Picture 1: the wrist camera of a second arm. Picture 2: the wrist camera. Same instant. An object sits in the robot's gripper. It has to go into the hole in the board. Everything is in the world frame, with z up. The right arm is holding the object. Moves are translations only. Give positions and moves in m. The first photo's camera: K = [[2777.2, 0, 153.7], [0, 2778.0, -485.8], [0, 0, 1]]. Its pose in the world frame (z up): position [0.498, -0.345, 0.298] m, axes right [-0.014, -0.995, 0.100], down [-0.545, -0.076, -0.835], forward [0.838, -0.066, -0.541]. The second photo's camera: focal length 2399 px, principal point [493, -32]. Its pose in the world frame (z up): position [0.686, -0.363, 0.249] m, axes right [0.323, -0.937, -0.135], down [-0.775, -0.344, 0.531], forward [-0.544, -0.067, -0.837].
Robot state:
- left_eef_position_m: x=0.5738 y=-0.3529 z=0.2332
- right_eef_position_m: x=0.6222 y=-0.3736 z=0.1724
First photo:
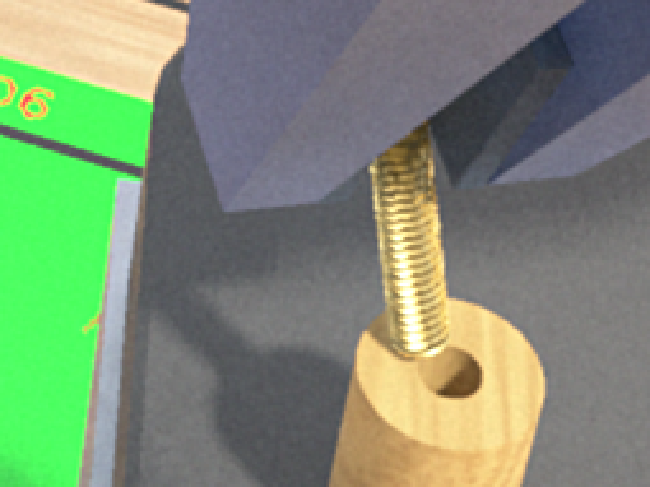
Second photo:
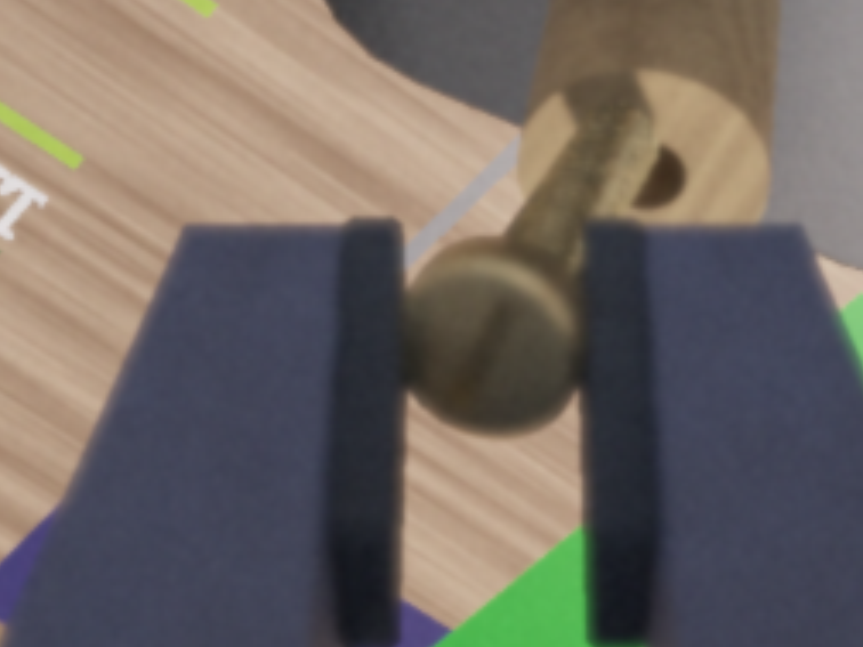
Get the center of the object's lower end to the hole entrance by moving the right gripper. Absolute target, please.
x=0.6203 y=-0.3755 z=0.1717
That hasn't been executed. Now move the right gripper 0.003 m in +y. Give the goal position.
x=0.6222 y=-0.3706 z=0.1724
